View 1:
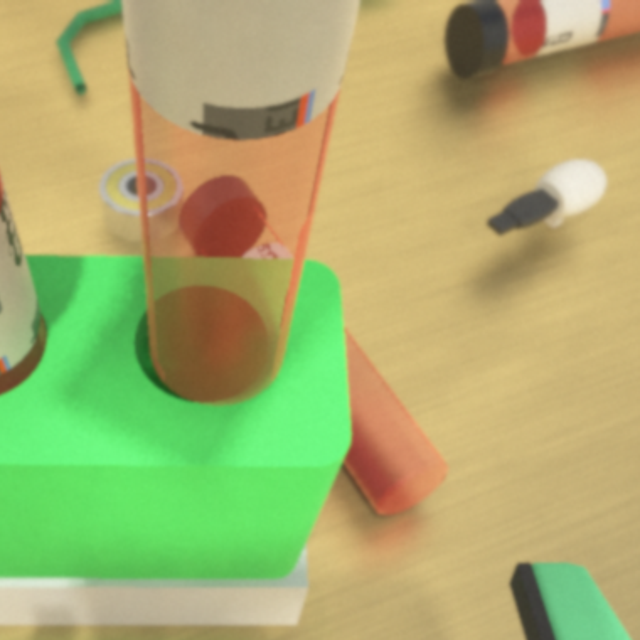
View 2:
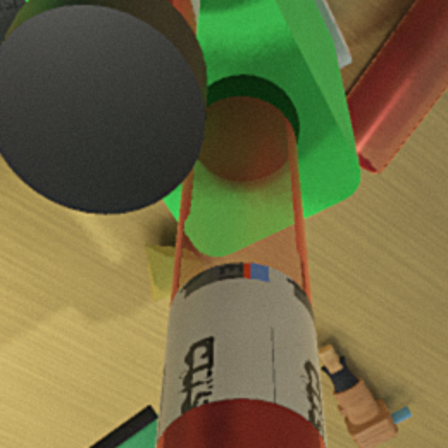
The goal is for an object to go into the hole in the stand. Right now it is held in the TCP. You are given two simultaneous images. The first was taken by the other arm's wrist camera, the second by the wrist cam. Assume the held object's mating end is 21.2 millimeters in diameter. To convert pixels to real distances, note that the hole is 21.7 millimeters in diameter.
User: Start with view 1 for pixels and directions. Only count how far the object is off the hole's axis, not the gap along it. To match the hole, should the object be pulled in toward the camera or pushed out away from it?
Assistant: Pushed out
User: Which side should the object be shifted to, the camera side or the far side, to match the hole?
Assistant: The far side, 1.6 mm.
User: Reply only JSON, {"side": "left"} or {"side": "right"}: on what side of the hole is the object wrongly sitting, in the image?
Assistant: {"side": "right"}
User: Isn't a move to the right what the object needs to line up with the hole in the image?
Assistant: No
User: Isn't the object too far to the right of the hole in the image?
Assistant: Yes
